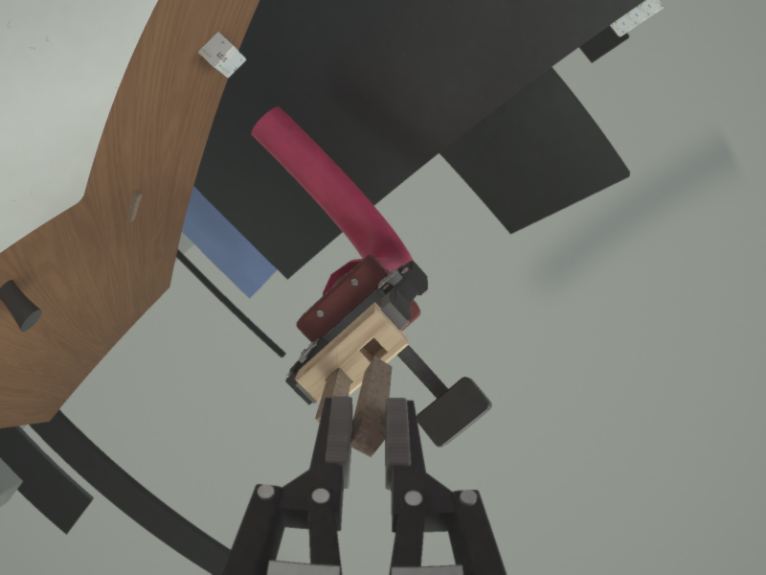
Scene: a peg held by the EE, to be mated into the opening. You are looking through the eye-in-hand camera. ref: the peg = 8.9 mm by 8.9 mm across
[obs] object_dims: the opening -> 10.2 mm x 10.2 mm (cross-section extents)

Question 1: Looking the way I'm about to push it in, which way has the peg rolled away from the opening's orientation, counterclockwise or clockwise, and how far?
Counterclockwise, 16°.
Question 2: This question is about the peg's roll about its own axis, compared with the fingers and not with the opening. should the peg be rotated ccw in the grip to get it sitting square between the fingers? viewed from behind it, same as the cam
yes
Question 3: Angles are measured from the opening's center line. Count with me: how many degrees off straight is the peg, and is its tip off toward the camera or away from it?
4 degrees, toward the camera.
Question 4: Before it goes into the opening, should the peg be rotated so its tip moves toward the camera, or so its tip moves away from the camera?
It should be rotated so its tip moves away from the camera.
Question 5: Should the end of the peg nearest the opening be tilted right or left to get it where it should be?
left
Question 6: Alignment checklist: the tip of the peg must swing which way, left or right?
left
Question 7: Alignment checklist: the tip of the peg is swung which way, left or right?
right
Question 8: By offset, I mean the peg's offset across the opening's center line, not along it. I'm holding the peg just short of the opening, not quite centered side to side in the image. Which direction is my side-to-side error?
Rightward.
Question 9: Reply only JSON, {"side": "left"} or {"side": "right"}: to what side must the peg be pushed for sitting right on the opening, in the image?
{"side": "left"}
